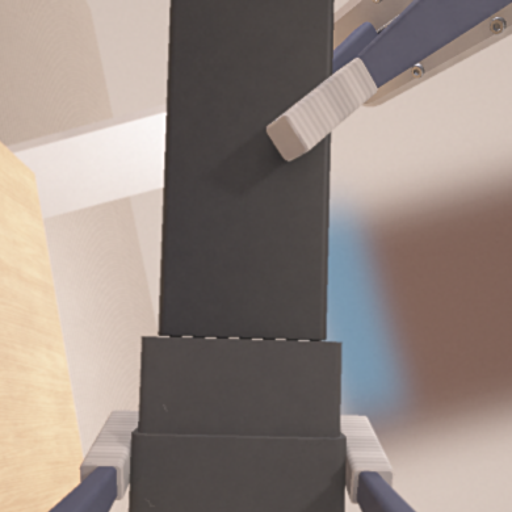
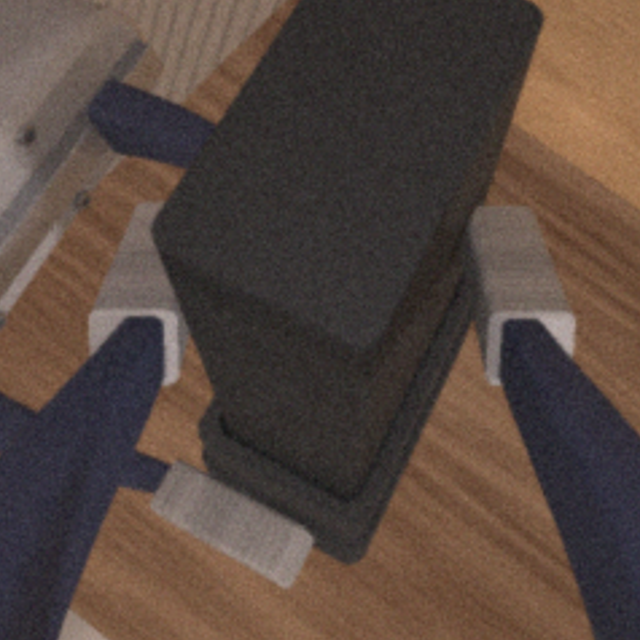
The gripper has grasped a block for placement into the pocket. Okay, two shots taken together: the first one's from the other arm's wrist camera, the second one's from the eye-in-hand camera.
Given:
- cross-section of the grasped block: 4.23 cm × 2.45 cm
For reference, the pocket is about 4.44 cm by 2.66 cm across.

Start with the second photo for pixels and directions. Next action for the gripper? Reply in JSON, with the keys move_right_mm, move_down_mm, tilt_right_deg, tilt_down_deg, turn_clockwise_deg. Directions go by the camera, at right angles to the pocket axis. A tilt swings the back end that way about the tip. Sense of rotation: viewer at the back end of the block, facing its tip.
{"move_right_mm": -0.3, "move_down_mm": -0.1, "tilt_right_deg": 0, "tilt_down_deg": 0, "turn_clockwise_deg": 0}
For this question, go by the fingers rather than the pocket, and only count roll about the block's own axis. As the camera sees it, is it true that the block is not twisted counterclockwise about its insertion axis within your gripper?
Yes
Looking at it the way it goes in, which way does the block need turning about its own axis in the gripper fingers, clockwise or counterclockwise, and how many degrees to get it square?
27° counterclockwise
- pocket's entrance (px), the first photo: (242, 338)
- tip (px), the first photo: (242, 338)
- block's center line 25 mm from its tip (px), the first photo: (245, 246)
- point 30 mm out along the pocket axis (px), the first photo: (245, 228)
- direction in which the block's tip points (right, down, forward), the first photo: [-0.03, 1.00, -0.04]
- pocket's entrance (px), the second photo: (346, 345)
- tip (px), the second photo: (348, 345)
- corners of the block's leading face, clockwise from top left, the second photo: (343, 210), (464, 271), (353, 500), (221, 426)
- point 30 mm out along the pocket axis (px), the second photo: (349, 291)
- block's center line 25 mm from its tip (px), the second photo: (350, 302)
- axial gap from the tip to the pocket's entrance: 0.2 mm
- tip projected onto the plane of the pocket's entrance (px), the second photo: (347, 345)
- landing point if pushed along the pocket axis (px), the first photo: (242, 338)
